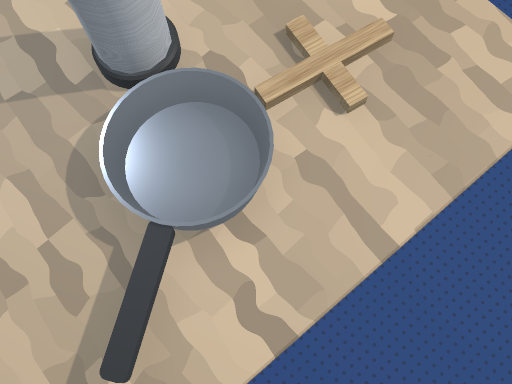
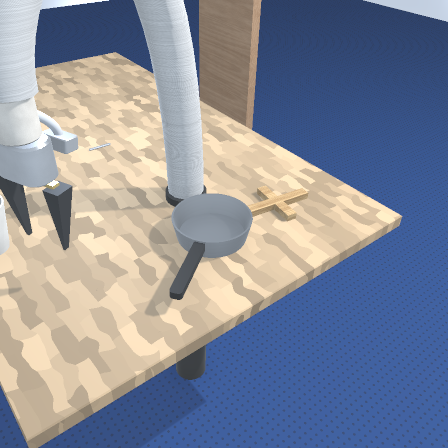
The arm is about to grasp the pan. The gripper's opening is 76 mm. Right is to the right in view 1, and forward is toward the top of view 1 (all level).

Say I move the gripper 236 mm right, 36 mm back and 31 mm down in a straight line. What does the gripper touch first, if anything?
Nothing
